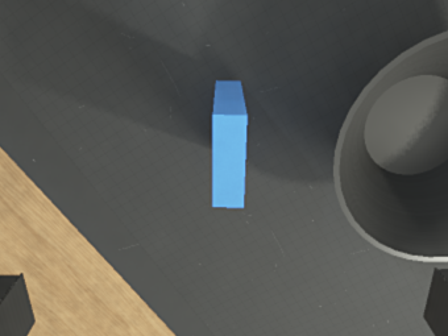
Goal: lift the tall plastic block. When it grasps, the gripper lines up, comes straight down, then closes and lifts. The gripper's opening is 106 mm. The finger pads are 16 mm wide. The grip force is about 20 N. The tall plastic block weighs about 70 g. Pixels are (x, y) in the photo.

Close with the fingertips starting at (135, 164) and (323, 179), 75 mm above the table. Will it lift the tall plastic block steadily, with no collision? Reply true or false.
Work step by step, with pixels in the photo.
Way in: clear.
The fingers overlap it by 12 mm from their tips.
Width at the pads: 17 mm
Once gripped, the pads press on it head-on.
Weight: about 70 g
Center of mass: (228, 136), 10 mm horizontally from the middle of where it's gripped
The pads can hold that.
Answer: true
